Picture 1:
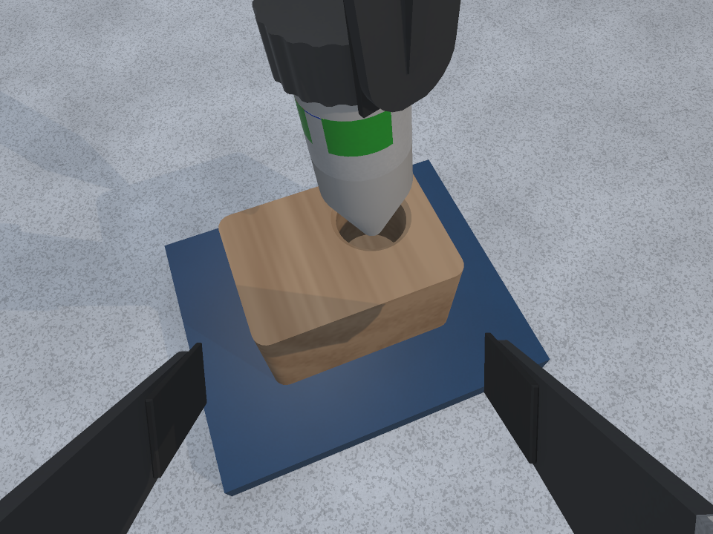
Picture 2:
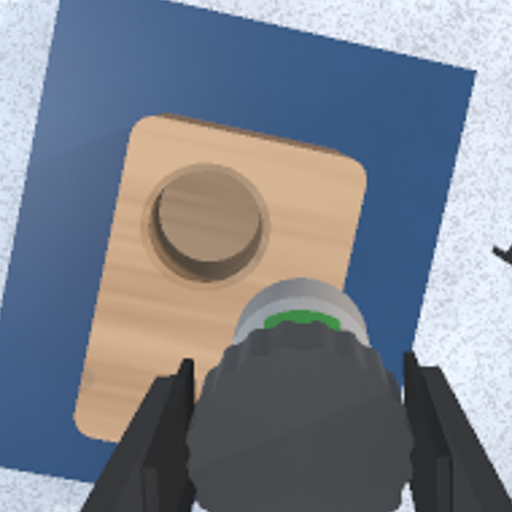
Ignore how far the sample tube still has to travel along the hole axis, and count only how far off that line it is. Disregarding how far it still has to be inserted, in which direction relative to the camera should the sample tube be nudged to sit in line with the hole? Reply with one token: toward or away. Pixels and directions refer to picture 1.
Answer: away

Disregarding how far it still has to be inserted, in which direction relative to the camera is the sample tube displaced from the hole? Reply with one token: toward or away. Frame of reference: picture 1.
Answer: toward

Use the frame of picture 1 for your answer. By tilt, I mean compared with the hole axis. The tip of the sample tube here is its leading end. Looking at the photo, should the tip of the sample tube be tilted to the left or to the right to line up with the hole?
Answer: To the left.

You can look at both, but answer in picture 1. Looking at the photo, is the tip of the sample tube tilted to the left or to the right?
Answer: To the right.

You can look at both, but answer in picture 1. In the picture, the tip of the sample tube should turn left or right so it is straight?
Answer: left
